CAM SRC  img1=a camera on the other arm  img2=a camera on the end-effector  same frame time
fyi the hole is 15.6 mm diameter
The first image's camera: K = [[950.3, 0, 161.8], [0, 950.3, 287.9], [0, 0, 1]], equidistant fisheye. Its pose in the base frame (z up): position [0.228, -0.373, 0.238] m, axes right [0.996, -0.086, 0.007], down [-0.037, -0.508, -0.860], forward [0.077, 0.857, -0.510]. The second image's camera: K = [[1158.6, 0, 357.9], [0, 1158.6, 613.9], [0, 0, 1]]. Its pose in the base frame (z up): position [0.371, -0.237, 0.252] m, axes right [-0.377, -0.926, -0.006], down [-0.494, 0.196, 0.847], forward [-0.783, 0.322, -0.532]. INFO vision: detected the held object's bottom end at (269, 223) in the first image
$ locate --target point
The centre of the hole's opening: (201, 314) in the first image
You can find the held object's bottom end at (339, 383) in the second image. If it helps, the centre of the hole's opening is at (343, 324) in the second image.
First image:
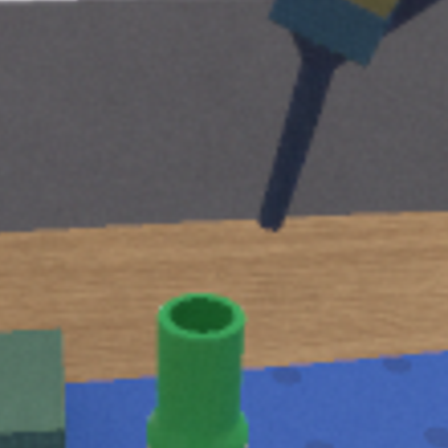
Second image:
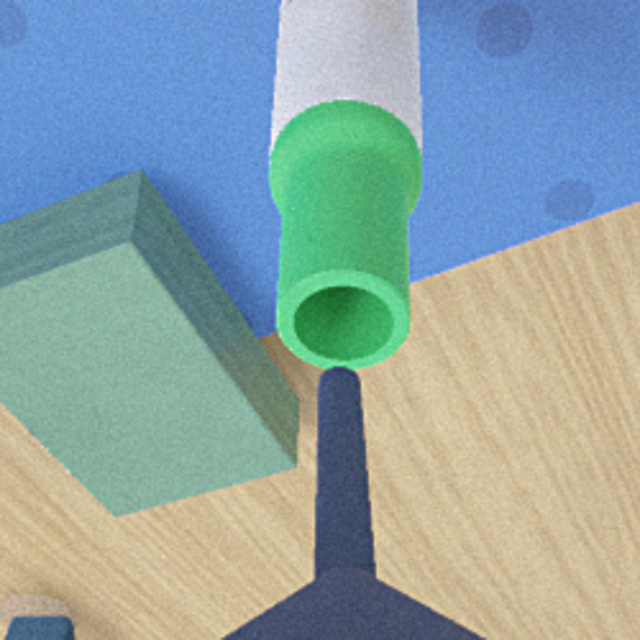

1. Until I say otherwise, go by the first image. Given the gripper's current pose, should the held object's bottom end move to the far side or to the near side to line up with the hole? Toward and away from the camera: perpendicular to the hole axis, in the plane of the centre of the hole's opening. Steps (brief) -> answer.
The first image: tip at (269, 223), hole at (201, 314)
The second image: tip at (339, 383), hole at (343, 324)
Let g be the gap along the axis, d the offset away from the first image's camera, and s the offset to the right in the first image
s ≈ 14.4 mm
In the first image it looks 20.3 mm out along the axis: 0.85 g + 0.53 d - 0.02 s = 20.3
In the second image it looks -0.4 mm across the axis (right is positive): -0.97 d - 0.23 s = -0.4
Solving: g = 26.1 mm, d = -3.0 mm
Answer: Far side

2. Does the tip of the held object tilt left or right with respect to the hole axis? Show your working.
Tip at (269, 223)
30 mm back along its center line: (307, 101)
If it were straight, that would be at (278, 93)
The difference has a component of 28.9 px right
At about 4.89 px/mm, that's 28.9 / 4.89 = 5.9 mm
Its back end leans asin(5.9 / 30) = 11° that way, so its tip points left
Answer: Left

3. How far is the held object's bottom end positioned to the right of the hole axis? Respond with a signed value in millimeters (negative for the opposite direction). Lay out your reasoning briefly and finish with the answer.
Tip at (269, 223), hole at (201, 314)
Gap along the axis ≈ 26.2 mm
Pushed straight in, it lands at (262, 325)
Its miss has a component of 61.6 px right
Scale that way ≈ 4.28 px/mm
Offset = 61.6 / 4.28 = 14.4 mm
Answer: 14.4

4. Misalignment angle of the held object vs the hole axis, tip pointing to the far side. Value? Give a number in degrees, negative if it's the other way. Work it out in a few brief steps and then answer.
If it were straight, the held object would be seen about 64° from end-on
It's seen about 60° from end-on
Its back end leans 64 - 60 = 4° to the near side, so its tip points to the far side
Answer: 4

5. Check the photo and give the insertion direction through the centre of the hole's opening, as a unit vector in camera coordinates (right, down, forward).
[-0.01, 0.86, 0.51]

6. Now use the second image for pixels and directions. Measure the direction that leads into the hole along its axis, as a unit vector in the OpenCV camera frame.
[0.01, -0.85, 0.53]

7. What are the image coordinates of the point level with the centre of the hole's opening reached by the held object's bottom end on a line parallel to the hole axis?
(342, 248)
